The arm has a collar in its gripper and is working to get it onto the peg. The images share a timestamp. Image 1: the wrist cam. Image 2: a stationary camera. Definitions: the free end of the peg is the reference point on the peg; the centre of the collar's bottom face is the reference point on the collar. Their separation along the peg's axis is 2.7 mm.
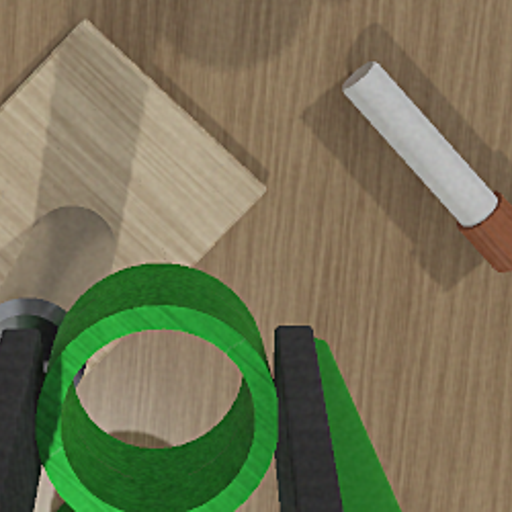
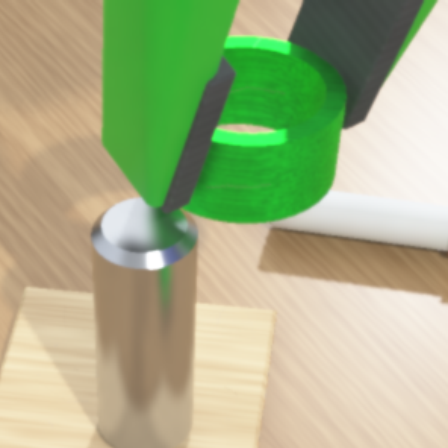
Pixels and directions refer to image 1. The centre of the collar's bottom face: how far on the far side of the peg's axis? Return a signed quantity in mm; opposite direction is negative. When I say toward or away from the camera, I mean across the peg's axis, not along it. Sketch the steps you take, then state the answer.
Image 1: leading end at (158, 366), peg at (26, 359)
Image 2: leading end at (241, 167), peg at (144, 224)
Let g be the gap along the axis, d the offset away from image 1's camera, and s the offset to the right in image 1
s ≈ 21.3 mm
In image 1 it looks -6.3 mm out along the axis: 0.48 g + 0.87 d - 0.13 s = -6.3
In image 2 it looks 10.3 mm out along the axis: 0.77 g - 0.6 d + 0.22 s = 10.3
Solving: g = 2.9 mm, d = -5.7 mm
Answer: -5.7
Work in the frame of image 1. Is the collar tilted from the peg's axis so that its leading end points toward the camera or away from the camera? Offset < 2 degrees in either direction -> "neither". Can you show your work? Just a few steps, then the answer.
If it were straight, the collar would be seen about 28° from end-on
It's seen about 27° from end-on
Its rear end leans 28 - 27 = 1° toward the camera, so its leading end points away from the camera
Answer: neither
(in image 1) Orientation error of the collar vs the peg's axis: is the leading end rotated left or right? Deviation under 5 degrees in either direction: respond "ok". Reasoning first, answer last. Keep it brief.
Leading end at (158, 366)
10 mm back along its center line: (158, 398)
If it were straight, that would be at (155, 399)
The difference has a component of 2.8 px right
At about 6.6 px/mm, that's 2.8 / 6.6 = 0.4 mm
Its rear end leans asin(0.4 / 10) = 2° that way, so its leading end points left
Answer: ok
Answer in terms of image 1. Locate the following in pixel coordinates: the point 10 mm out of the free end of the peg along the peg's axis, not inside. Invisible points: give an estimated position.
(13, 391)
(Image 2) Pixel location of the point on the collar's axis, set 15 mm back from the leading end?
(246, 97)
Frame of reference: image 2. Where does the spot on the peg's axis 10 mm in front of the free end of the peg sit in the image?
(144, 180)
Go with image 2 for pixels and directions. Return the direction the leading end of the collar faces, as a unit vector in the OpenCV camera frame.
[0.01, 0.69, 0.72]
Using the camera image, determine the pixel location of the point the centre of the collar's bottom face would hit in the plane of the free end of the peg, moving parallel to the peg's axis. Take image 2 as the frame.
(240, 179)
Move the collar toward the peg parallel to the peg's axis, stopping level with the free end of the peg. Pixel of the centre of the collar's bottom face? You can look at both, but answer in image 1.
(159, 358)
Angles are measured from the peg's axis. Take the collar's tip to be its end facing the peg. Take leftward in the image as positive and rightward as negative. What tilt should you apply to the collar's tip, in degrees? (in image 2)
-2°
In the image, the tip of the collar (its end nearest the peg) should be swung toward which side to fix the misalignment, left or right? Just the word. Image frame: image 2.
right
